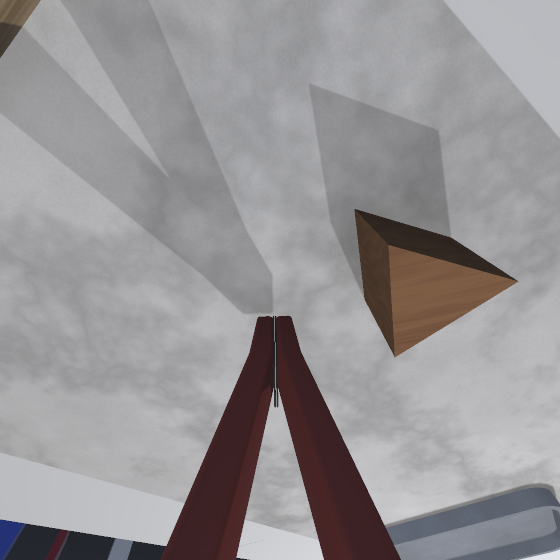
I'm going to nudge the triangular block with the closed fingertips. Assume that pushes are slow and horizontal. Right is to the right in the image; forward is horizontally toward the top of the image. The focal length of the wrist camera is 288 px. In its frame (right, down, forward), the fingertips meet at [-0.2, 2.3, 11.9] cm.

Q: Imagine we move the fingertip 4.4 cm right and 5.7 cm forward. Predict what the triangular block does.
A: It slides, and turns clockwise by about 40° (seen from above).
